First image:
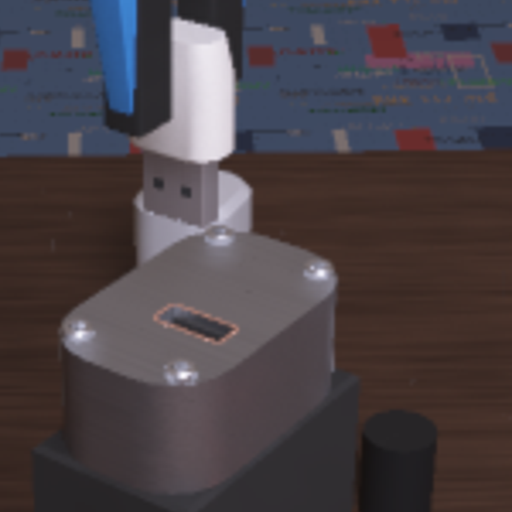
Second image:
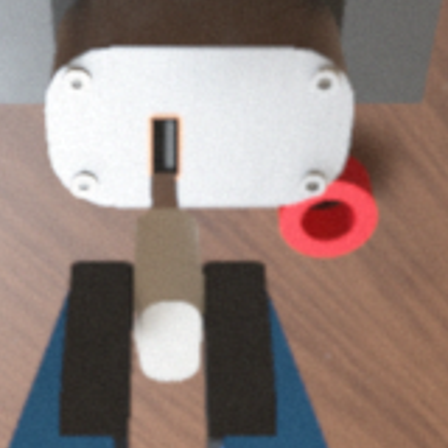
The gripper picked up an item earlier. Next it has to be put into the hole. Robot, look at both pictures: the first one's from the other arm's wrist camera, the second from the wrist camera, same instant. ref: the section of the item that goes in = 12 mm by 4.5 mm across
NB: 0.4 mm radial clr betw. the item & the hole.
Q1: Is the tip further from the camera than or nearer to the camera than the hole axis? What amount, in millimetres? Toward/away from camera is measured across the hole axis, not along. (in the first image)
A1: further, 1.6 mm
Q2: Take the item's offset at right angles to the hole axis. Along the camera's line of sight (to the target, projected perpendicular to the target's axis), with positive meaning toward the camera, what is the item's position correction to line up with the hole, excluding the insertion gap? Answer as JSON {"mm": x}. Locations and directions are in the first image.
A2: {"mm": 1.6}
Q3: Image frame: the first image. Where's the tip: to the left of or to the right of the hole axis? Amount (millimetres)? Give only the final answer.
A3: left, 2.5 mm
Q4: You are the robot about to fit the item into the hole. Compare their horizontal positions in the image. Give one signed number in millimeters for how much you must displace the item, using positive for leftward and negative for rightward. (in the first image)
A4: -2.5 mm
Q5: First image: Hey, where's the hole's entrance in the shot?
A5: (195, 323)
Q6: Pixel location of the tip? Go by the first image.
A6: (180, 215)
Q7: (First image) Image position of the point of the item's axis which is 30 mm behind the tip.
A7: (179, 37)
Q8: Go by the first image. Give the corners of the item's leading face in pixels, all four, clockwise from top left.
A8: (142, 211), (159, 201), (219, 219), (203, 229)
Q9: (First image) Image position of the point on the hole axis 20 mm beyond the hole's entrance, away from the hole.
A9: (196, 215)
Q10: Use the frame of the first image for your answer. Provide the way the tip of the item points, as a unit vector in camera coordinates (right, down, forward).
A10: [0.02, 0.86, 0.51]
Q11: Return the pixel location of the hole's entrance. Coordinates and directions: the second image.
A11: (164, 147)
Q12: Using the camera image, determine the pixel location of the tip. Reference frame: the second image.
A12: (163, 204)
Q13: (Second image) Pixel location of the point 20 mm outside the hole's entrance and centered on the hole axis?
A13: (164, 222)
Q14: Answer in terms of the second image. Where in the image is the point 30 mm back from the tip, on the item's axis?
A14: (170, 337)
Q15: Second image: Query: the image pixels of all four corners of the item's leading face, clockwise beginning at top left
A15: (148, 173), (178, 172), (177, 234), (149, 234)
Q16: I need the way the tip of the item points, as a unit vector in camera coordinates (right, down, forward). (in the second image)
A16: [-0.03, -0.67, 0.74]
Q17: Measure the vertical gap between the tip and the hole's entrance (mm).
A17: 19.2 mm
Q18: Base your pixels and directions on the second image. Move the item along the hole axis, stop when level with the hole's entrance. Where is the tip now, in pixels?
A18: (163, 133)
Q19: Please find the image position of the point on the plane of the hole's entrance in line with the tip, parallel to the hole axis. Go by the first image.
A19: (180, 318)
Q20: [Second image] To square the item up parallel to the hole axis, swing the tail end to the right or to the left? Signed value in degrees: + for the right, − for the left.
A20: -2
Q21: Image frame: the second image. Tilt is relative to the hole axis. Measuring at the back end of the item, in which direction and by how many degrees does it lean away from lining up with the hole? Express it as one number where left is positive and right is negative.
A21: -2°
